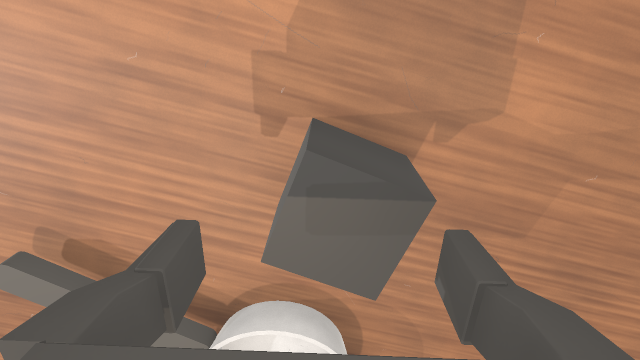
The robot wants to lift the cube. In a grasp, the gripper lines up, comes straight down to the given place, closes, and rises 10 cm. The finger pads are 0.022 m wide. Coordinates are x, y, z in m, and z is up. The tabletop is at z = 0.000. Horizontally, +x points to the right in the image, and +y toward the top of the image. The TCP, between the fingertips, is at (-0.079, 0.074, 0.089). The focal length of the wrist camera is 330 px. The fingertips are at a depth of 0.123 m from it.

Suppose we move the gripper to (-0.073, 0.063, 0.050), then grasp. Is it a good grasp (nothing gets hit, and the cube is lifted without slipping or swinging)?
Yes
